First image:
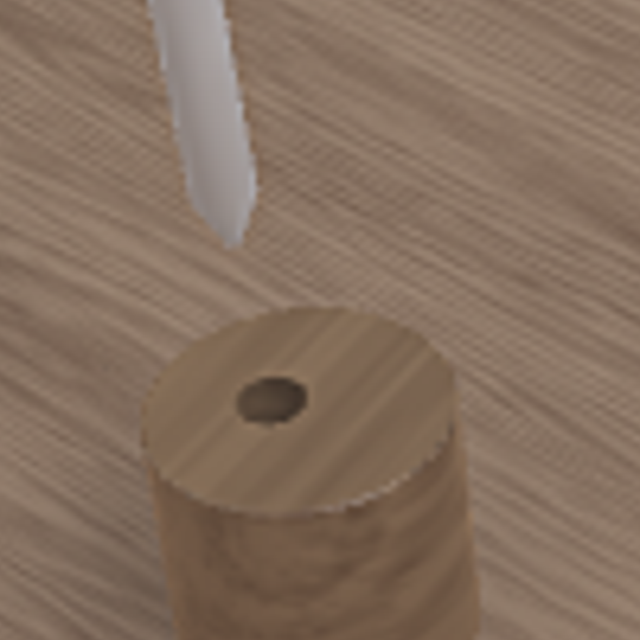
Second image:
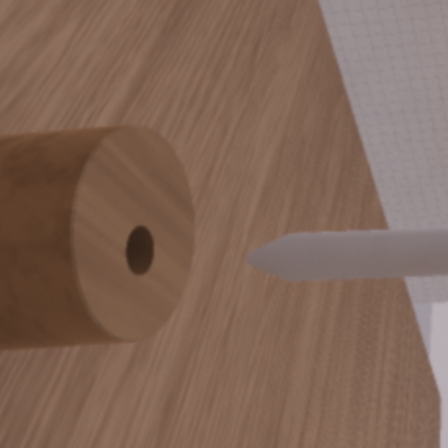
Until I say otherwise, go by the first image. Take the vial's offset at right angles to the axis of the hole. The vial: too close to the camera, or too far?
Too far
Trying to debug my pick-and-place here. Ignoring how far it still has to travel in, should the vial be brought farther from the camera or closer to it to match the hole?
Closer
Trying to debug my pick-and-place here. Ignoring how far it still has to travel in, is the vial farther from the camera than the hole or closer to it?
Farther
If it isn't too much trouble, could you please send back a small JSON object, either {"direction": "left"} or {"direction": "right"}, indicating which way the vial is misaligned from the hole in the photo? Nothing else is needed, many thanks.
{"direction": "left"}
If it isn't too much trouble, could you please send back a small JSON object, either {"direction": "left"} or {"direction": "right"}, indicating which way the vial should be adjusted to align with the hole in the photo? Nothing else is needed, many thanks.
{"direction": "right"}
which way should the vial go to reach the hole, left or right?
right
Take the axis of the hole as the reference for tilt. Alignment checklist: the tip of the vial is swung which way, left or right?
right
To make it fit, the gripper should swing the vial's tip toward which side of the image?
Left
